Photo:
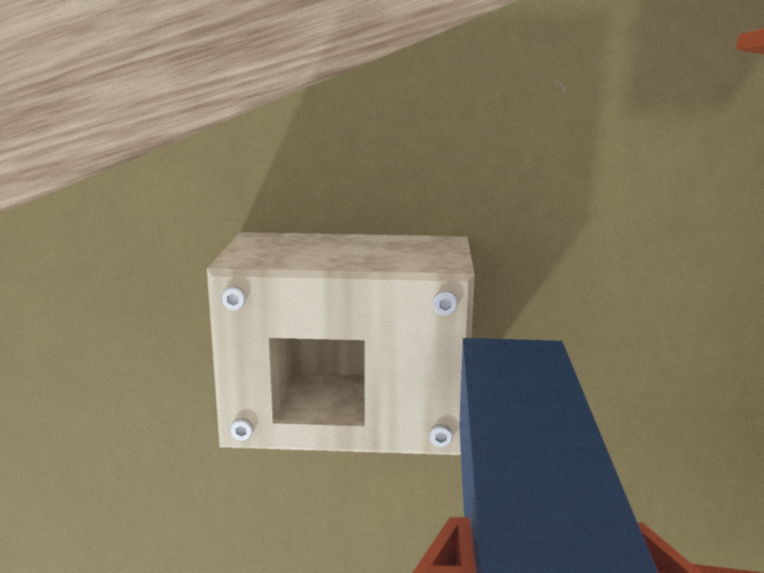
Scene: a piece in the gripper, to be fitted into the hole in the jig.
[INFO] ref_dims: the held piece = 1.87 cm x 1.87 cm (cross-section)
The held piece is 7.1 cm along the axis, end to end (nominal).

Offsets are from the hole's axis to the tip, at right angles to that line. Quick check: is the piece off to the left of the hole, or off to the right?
It's off to the right.

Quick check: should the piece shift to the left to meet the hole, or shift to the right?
It should shift to the left.

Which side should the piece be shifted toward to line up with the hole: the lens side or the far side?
the far side

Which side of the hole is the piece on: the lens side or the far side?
the lens side
